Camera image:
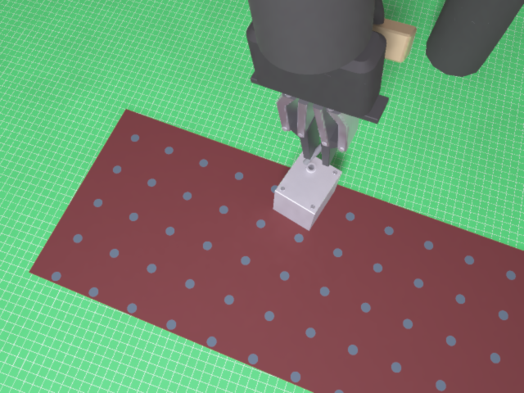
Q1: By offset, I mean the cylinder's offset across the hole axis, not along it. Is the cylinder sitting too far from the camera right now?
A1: Yes
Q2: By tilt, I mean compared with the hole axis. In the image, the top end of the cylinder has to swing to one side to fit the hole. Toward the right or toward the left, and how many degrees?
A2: Toward the left, 16°
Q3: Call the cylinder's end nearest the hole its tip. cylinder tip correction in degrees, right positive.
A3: 16
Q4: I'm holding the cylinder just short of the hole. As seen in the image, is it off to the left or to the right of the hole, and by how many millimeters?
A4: To the left, 6.6 mm
